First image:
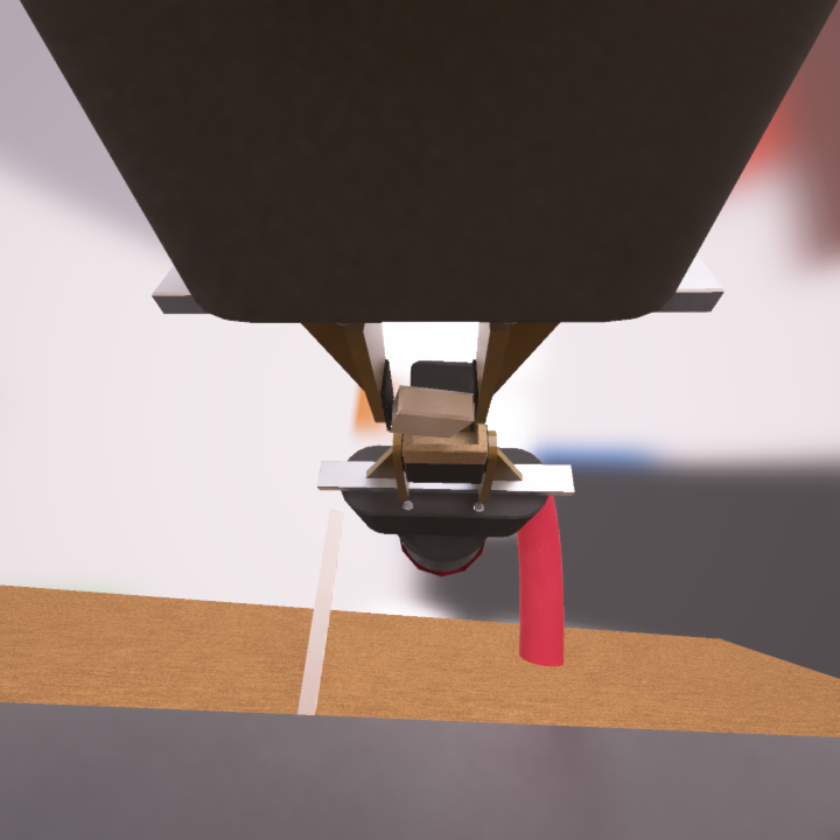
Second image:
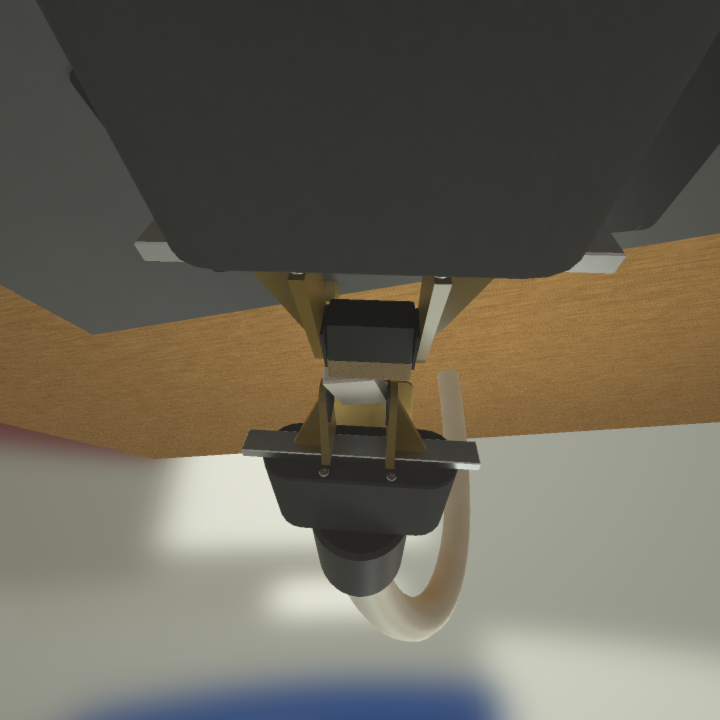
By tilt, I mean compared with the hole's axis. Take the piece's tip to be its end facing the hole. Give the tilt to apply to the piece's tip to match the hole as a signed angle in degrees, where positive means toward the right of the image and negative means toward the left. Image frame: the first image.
+11°

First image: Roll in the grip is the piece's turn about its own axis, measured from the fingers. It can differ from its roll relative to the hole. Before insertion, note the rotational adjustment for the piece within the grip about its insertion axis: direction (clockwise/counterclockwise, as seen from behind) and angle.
Counterclockwise, 3°

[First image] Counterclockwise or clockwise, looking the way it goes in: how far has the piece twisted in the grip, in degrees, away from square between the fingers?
clockwise, 3 degrees

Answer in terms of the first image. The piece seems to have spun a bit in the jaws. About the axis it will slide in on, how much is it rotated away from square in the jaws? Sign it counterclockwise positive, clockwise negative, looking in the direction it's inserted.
-3°

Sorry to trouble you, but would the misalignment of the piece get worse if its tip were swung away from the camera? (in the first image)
Yes

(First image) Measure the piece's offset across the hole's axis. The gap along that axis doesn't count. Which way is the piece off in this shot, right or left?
It's off to the left.

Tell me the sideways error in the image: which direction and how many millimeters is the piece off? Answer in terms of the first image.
Left, 9.1 mm
